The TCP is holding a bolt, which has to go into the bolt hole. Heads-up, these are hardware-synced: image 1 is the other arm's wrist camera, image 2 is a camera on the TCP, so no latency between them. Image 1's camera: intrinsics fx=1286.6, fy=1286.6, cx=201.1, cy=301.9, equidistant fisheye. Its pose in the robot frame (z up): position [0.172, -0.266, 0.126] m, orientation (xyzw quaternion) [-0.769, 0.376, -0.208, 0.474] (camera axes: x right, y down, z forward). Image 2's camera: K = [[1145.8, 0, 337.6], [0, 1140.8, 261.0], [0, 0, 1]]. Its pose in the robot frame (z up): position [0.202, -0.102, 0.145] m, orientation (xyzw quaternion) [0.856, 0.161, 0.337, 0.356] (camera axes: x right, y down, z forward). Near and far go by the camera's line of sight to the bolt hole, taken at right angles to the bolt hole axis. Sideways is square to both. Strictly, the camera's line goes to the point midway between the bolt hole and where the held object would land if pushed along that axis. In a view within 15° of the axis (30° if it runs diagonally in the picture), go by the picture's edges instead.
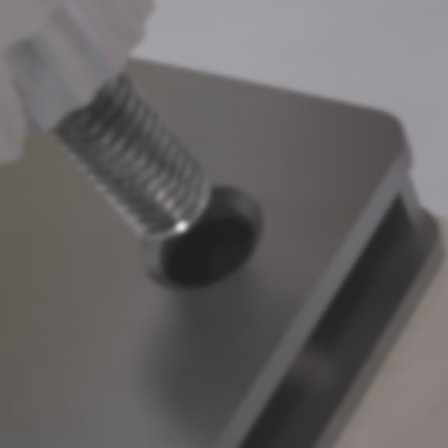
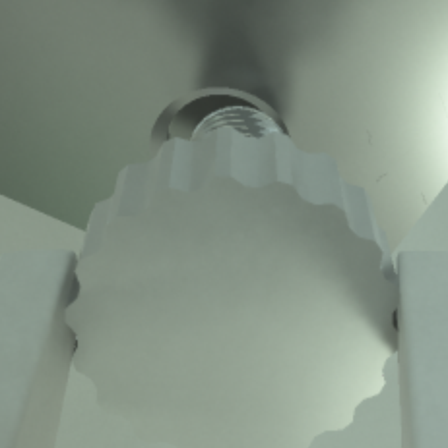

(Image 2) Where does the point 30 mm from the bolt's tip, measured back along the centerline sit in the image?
(236, 276)
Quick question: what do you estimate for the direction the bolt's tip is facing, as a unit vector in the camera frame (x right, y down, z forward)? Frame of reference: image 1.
[0.49, 0.57, 0.66]
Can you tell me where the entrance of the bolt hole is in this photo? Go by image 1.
(200, 236)
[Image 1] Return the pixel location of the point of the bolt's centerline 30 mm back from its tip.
(41, 45)
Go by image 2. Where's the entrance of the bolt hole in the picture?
(221, 150)
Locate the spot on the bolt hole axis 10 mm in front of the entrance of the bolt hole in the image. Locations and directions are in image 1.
(172, 187)
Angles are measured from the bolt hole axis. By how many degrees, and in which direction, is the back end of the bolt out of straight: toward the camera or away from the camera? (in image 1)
6°, away from the camera
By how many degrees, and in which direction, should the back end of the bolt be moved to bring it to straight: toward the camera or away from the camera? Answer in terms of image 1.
6°, toward the camera
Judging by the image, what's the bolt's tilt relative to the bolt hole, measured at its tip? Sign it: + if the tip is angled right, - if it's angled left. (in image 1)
7°
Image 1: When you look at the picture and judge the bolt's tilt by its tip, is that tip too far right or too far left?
The tip is too far right.
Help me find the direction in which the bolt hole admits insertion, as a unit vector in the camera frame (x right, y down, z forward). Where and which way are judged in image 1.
[0.35, 0.57, 0.74]
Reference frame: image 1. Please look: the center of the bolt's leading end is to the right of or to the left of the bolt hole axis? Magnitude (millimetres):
left, 1.1 mm
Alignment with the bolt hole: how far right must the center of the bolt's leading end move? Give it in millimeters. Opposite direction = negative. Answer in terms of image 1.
1.1
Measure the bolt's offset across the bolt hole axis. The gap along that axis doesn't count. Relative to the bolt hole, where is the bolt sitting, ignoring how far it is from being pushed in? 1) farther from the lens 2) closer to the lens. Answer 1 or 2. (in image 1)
1
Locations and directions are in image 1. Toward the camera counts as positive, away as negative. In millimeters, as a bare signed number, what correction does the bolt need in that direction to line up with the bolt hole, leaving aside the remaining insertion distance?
3.2
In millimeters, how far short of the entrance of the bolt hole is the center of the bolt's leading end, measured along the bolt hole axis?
4.3 mm
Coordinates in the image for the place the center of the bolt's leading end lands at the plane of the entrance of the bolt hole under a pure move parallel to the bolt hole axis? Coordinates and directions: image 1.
(184, 226)
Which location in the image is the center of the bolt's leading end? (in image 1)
(172, 205)
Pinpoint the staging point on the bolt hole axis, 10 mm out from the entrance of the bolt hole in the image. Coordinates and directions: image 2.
(216, 196)
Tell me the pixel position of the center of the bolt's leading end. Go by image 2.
(238, 152)
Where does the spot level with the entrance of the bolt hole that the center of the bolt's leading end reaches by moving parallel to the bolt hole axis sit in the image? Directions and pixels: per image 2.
(239, 133)
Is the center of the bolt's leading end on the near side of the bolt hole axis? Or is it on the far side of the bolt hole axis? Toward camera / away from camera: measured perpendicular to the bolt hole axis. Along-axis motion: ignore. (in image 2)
near side
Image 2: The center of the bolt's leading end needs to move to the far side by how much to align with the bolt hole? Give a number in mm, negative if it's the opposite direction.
2.7
